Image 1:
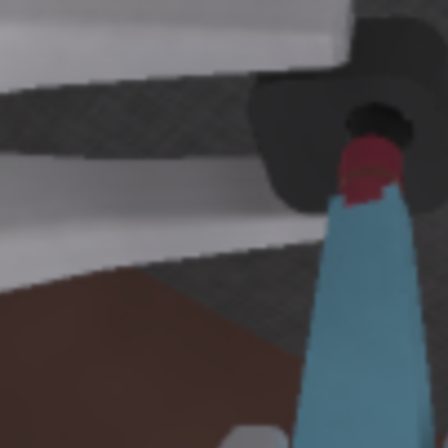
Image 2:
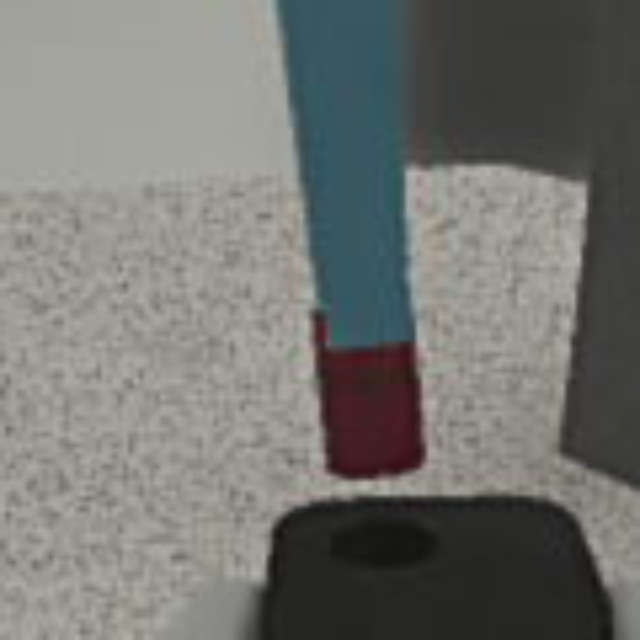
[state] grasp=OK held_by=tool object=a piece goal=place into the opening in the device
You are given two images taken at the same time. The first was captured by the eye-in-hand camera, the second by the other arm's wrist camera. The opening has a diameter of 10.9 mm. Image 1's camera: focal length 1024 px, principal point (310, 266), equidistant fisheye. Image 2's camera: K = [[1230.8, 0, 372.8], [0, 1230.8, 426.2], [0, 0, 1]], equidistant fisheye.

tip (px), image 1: (371, 159)
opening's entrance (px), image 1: (379, 130)
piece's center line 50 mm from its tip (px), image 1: (368, 413)
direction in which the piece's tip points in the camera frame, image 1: [0.05, -0.69, 0.72]
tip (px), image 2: (376, 467)
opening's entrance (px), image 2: (384, 540)
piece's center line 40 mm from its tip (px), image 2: (336, 38)
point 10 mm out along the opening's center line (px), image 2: (383, 443)
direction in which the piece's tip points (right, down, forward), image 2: [0.09, 0.98, 0.20]
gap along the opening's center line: 8 mm
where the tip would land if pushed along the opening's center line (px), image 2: (377, 540)
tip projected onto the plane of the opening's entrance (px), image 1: (378, 127)
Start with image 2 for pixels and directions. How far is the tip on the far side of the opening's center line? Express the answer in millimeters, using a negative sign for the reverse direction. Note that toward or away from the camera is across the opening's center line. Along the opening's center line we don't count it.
0
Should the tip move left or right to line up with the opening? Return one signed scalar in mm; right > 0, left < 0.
1
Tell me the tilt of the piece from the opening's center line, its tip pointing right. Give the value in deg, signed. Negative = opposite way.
4
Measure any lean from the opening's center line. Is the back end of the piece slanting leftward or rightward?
It slants leftward.
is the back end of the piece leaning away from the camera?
yes
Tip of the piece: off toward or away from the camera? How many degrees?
Toward, 9°
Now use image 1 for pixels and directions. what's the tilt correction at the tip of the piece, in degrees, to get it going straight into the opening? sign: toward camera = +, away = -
+7°
